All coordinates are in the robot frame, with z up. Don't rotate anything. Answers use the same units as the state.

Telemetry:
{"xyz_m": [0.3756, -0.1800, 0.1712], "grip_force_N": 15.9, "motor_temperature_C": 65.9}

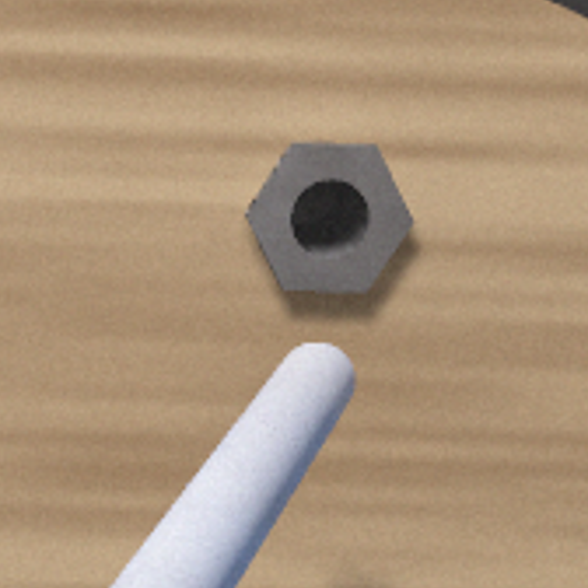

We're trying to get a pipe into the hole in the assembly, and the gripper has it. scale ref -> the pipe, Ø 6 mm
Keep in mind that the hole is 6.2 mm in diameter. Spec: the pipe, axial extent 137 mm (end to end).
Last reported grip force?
15.9 N
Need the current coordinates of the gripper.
[0.3756, -0.1800, 0.1712]
